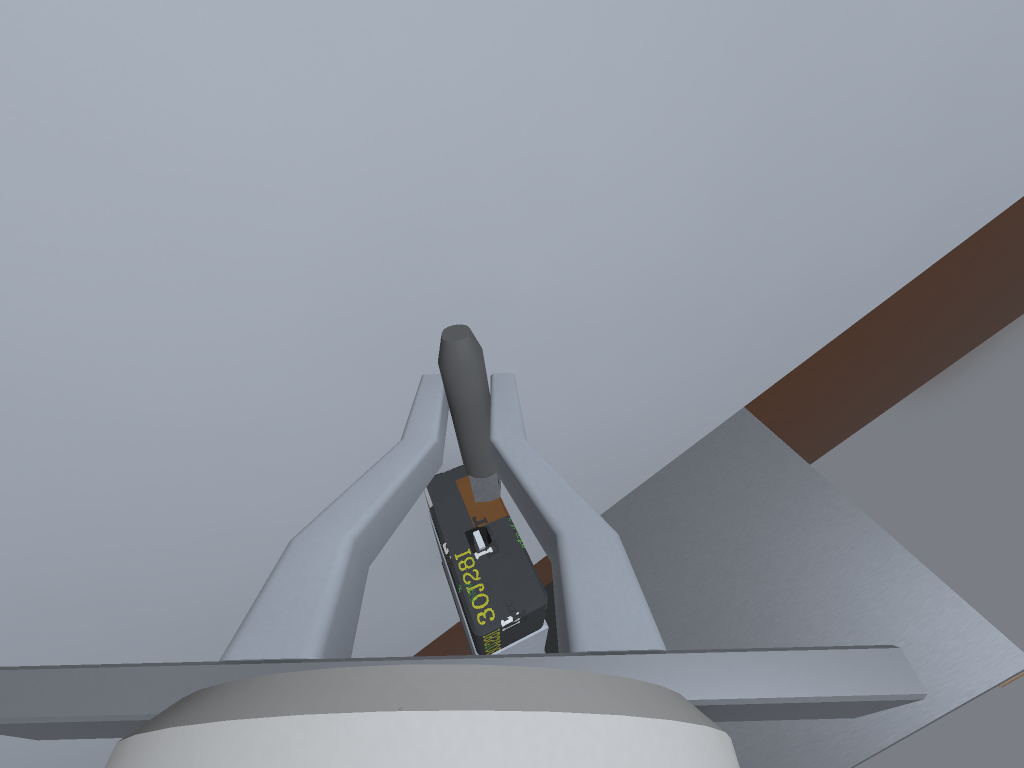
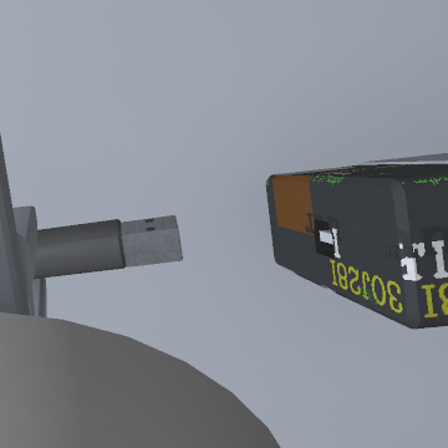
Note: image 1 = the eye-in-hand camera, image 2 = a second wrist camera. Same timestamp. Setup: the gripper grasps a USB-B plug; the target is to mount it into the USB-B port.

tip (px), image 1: x=488, y=490
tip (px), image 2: x=178, y=235

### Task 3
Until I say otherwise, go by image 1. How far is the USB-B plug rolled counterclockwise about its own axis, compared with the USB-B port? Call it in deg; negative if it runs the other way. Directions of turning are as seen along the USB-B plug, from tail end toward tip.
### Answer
-23

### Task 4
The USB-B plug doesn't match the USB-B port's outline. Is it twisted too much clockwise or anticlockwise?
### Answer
clockwise
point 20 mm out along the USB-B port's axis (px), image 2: x=230, y=247
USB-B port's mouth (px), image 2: x=323, y=238

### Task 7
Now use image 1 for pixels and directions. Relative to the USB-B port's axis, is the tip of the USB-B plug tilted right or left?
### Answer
right

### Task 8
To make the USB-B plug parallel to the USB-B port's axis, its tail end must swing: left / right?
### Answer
right
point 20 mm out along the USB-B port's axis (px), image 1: x=475, y=508
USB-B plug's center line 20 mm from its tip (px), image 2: x=87, y=247
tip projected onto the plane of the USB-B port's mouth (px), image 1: x=492, y=538
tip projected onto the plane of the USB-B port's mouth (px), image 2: x=325, y=220

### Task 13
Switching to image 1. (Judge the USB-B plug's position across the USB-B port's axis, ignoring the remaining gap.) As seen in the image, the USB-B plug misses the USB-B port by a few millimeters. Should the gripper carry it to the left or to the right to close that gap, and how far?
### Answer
To the left, 4.5 mm

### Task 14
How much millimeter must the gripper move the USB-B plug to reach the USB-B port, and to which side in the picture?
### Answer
4.5 mm to the left
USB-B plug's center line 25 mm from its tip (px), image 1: x=475, y=429
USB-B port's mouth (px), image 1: x=478, y=538
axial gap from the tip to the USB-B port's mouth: 31.1 mm

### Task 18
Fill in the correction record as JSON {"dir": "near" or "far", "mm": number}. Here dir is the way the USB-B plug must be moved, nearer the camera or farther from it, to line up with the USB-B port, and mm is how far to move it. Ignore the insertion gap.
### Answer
{"dir": "far", "mm": 0.9}

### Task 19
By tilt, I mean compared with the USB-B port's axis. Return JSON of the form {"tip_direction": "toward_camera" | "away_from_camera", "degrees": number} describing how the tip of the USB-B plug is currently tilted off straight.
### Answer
{"tip_direction": "toward_camera", "degrees": 7}

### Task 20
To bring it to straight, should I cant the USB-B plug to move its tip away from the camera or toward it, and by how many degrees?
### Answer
Tip away from the camera, 7°
